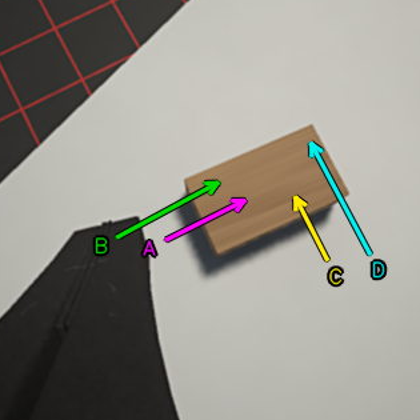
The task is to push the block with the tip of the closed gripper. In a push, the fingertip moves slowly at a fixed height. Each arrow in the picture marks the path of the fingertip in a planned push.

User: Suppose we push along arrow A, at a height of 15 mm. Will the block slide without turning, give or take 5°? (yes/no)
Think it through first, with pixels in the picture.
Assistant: The push goes from [166, 239] to [244, 200].
In the picture, it goes mostly right.
The center of mass is at [262, 192].
The push's line passes through the center of mass.
Pushing right, through the center of mass, slides it with almost no turn.
Answer: yes
